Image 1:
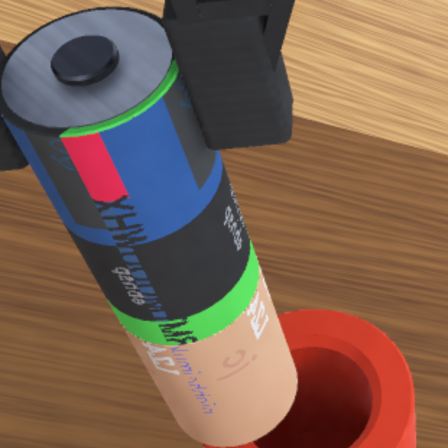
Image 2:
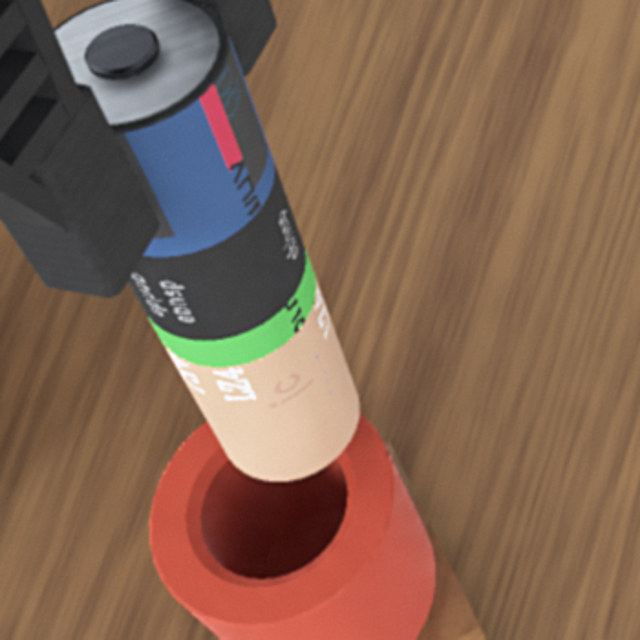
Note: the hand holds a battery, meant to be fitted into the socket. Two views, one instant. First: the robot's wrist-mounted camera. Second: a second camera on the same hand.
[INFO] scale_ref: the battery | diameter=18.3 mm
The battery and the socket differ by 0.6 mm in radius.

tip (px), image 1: (235, 390)
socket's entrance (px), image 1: (306, 398)
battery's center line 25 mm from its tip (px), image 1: (191, 294)
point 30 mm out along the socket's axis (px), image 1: (283, 286)
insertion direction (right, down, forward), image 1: [-0.02, 0.63, 0.77]
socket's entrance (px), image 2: (271, 500)
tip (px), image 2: (291, 418)
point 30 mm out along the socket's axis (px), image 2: (195, 397)
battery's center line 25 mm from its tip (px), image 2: (242, 311)
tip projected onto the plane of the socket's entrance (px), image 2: (298, 431)
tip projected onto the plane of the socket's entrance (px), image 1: (239, 403)
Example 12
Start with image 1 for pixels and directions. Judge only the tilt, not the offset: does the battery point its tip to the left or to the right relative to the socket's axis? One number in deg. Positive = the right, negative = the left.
4
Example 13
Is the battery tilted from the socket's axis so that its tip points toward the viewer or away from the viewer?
toward
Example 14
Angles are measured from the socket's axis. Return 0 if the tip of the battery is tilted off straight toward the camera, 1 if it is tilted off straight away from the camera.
0
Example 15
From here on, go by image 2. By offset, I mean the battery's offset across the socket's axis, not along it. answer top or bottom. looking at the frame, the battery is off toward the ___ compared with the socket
top
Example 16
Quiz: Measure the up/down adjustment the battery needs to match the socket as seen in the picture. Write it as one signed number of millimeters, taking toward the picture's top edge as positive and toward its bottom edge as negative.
-9.6 mm
